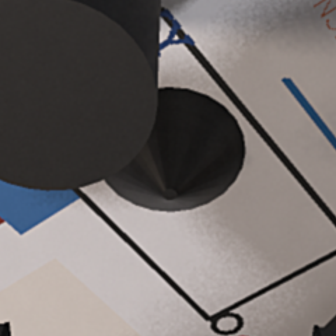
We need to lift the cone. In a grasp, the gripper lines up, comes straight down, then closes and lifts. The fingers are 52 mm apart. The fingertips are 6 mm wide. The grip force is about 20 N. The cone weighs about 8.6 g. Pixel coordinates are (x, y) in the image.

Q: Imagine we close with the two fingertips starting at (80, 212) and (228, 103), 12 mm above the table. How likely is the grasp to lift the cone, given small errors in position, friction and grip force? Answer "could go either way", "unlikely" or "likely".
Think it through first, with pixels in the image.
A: Way in: clear.
The fingers overlap it by 4 mm from their tips.
They meet a corner or a slope.
That's too steep for friction to hold.
Answer: unlikely
